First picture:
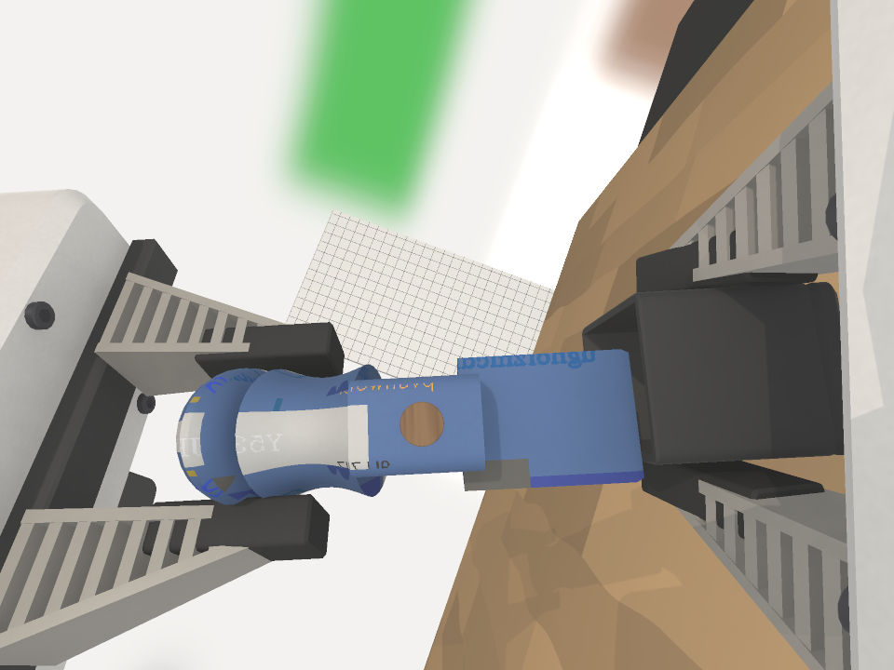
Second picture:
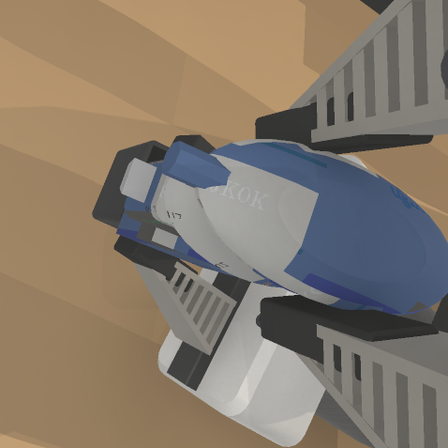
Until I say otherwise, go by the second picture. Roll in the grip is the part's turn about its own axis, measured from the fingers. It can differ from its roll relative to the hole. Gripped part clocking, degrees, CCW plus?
-23°

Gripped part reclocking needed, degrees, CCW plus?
+23°

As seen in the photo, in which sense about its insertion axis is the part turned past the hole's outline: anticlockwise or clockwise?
anticlockwise

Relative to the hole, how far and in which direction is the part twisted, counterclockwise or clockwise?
It's twisted 2° counterclockwise.

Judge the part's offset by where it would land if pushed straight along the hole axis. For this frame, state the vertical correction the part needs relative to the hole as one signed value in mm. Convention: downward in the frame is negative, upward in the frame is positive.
+4.6 mm

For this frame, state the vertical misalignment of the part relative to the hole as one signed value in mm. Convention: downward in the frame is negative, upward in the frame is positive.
-4.6 mm

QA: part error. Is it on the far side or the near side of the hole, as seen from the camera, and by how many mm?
Near side, 4.5 mm

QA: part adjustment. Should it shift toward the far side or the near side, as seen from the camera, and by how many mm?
Far side, 4.5 mm
